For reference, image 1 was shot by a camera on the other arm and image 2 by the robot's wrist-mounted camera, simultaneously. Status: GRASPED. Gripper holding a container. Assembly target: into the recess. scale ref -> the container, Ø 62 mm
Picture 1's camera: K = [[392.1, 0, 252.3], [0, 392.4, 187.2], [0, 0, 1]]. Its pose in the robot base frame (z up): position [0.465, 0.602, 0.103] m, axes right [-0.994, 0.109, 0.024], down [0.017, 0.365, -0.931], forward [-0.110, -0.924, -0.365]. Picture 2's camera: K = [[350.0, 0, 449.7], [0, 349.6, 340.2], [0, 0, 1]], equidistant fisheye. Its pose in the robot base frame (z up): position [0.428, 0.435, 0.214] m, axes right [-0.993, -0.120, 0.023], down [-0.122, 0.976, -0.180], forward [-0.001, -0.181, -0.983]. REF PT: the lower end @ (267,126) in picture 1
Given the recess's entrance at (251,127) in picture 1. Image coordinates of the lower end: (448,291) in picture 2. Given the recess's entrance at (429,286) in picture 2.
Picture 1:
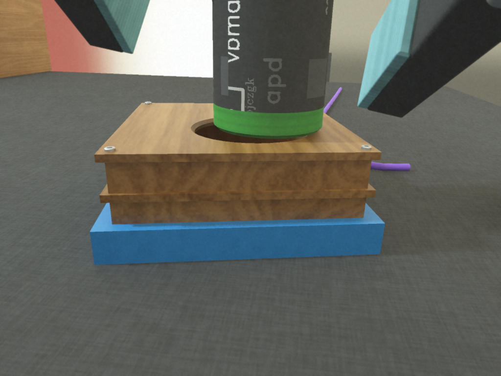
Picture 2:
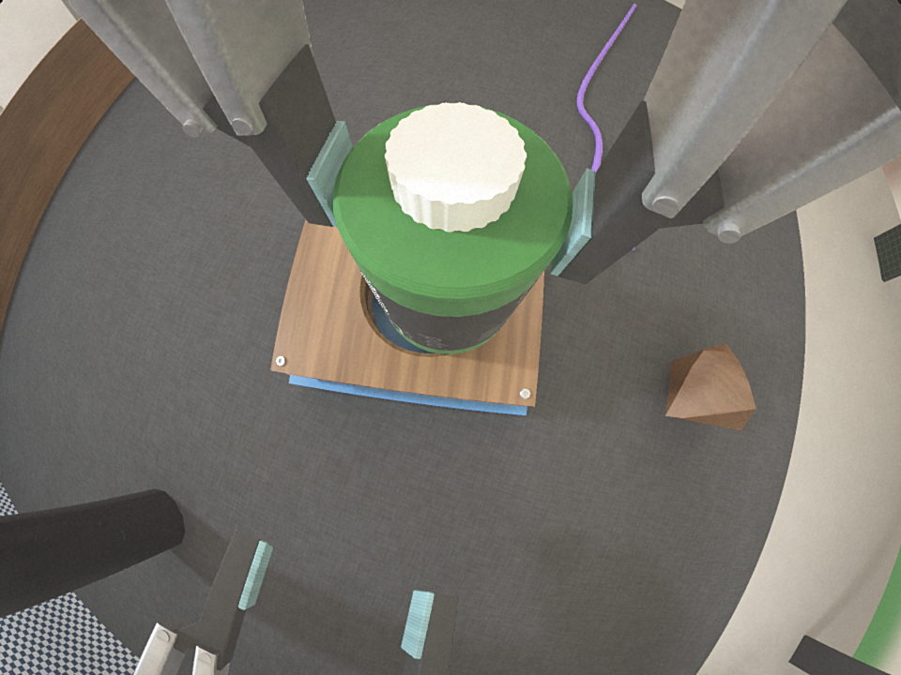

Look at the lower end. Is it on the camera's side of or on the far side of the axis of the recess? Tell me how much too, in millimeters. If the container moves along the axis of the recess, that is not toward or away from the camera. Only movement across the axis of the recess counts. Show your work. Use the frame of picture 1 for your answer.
Picture 1: lower end at (267,126), recess at (251,127)
Picture 2: lower end at (448,291), recess at (429,286)
Let g be the gap along the axis, d the offset away from picture 1's camera, and s the offset to the right in picture 1
s ≈ 9.3 mm
In picture 1 it looks 1.1 mm out along the axis: 0.98 g + 0.22 d = 1.1
In picture 2 it looks -3.1 mm out along the axis: 0.33 g + 0.88 d - 0.33 s = -3.1
Solving: g = 1.2 mm, d = -0.5 mm
=> Camera's side, 0.5 mm

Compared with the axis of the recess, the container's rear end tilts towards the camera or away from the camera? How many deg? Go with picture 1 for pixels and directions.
0°

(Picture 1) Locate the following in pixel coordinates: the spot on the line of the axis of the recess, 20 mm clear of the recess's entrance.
(252,92)

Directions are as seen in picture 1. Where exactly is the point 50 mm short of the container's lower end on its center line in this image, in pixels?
(271,32)

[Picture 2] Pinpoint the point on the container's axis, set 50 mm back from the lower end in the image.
(450,245)

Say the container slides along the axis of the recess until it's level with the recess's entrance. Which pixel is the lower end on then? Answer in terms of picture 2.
(447,291)

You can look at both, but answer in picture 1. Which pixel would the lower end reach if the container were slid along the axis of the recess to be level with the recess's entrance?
(267,128)
